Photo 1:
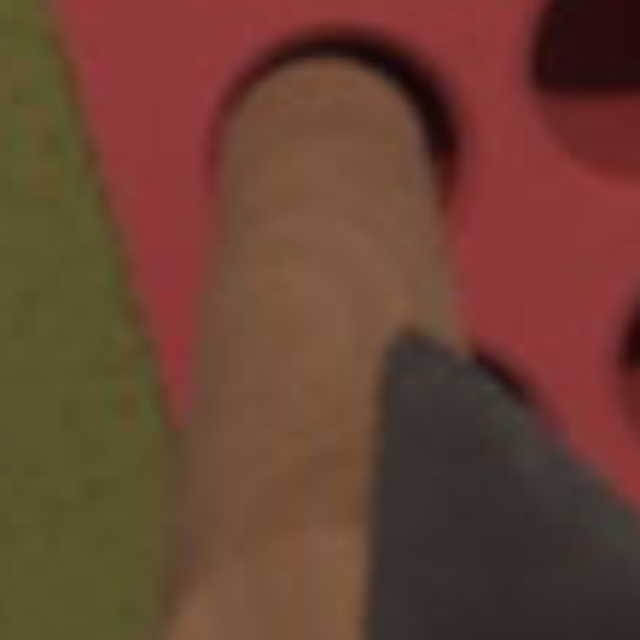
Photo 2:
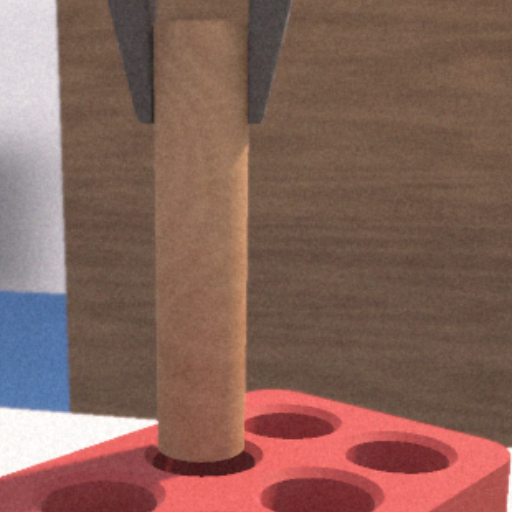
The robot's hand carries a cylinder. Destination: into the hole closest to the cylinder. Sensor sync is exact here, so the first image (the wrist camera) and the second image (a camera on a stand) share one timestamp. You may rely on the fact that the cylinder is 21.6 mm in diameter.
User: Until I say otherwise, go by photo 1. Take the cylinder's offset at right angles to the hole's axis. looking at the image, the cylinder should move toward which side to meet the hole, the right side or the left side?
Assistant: the right side

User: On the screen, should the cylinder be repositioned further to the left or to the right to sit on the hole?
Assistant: It should be repositioned further to the right.

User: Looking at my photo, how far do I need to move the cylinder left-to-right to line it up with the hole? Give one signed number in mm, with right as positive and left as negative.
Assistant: +1.9 mm
